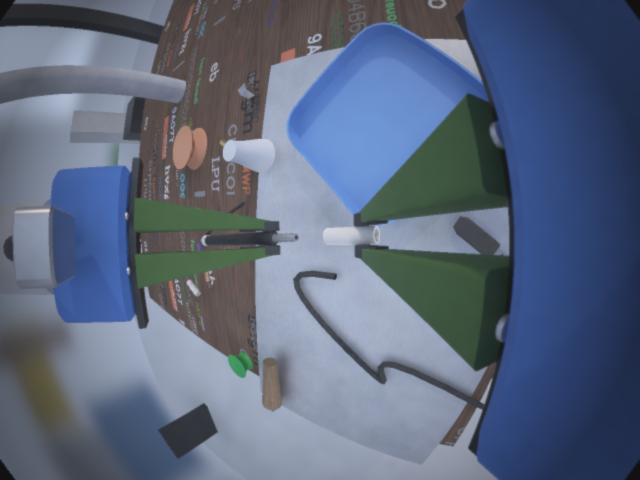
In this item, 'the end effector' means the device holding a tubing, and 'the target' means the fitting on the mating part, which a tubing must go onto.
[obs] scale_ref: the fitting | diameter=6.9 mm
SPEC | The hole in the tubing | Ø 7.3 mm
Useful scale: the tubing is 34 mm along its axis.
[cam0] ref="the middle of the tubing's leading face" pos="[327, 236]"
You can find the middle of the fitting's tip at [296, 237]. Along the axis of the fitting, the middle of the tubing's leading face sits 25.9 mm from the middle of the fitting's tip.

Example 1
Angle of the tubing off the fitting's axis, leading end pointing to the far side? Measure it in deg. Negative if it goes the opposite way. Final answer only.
0
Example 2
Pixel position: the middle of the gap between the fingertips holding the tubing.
[359, 235]
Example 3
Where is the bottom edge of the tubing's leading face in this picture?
[327, 244]
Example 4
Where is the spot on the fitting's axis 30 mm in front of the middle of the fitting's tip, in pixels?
[332, 236]
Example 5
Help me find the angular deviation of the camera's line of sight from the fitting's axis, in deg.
50°
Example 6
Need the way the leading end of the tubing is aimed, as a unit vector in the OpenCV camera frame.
[-0.83, 0.02, 0.56]
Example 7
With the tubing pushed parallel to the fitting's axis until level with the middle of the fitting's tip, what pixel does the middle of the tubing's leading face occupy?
[296, 237]
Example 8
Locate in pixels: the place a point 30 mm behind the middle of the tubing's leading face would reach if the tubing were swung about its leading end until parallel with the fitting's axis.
[370, 235]
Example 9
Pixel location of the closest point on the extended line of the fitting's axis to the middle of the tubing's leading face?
[327, 236]
